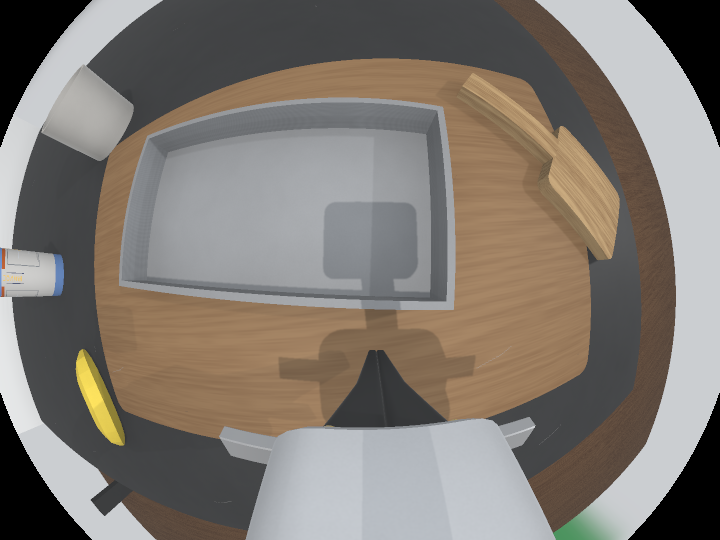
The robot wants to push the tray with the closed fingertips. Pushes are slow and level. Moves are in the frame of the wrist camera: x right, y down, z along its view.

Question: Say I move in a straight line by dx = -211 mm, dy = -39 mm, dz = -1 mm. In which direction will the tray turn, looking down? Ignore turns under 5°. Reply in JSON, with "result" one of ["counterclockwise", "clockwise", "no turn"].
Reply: {"result": "no turn"}

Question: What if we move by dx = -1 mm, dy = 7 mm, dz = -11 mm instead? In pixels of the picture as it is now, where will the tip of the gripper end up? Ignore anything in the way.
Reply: (375, 380)
